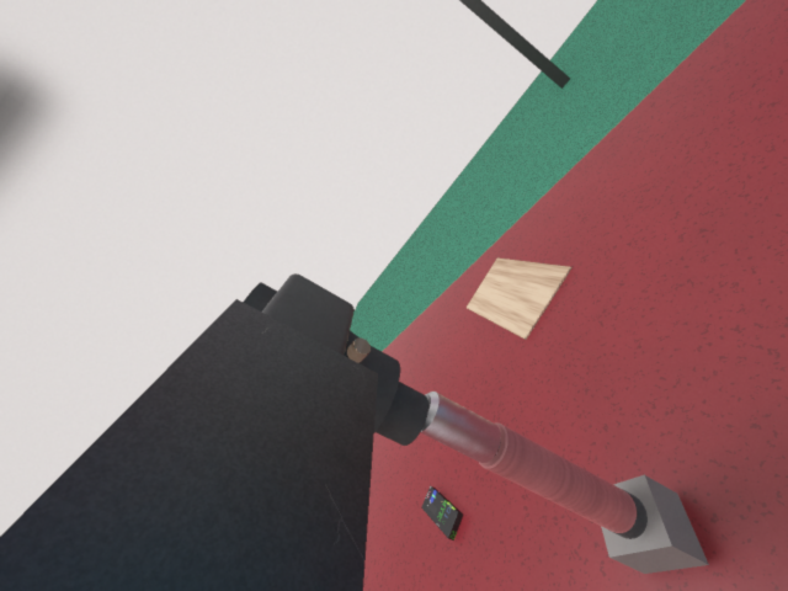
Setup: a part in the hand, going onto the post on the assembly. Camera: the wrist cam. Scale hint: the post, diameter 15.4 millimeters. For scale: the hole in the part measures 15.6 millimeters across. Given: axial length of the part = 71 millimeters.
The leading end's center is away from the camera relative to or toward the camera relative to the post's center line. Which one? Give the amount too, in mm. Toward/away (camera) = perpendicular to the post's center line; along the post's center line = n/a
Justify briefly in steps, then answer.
Leading end at (413, 419), post at (421, 408)
Gap along the axis ≈ 0.2 mm
Pushed straight on, it lands at (414, 419)
Its miss has a component of 2.6 px away from the camera
Scale that way ≈ 1.18 px/mm
Offset = 2.6 / 1.18 = 2.2 mm
So: away, 2.2 mm
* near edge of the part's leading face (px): (424, 425)
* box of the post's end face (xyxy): [413, 394, 430, 423]
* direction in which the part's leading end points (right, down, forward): [0.84, 0.50, 0.22]
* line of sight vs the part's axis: 65°
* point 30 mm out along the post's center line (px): (350, 371)
